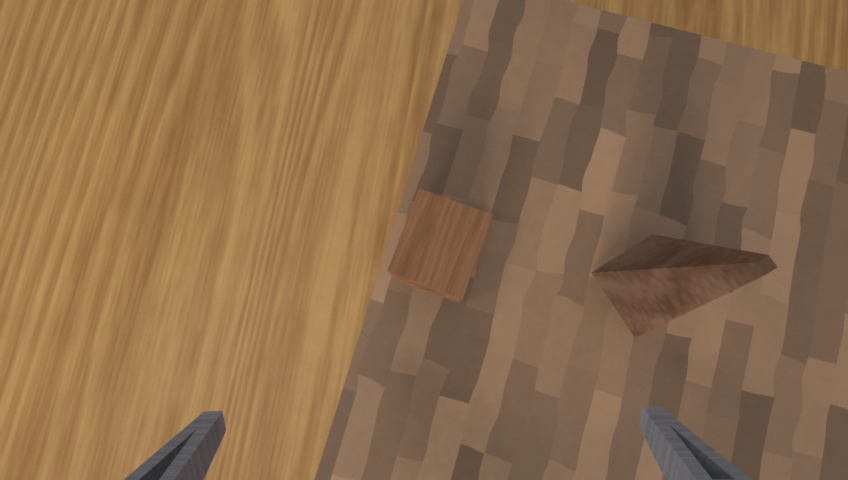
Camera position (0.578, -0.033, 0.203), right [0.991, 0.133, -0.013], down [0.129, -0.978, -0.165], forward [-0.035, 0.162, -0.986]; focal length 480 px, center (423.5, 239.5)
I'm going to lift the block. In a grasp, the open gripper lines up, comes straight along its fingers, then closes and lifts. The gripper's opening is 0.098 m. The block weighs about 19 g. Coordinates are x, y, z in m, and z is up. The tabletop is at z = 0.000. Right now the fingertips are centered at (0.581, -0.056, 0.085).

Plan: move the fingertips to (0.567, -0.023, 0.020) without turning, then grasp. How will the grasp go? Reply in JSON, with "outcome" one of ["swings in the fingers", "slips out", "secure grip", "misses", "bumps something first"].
{"outcome": "slips out"}
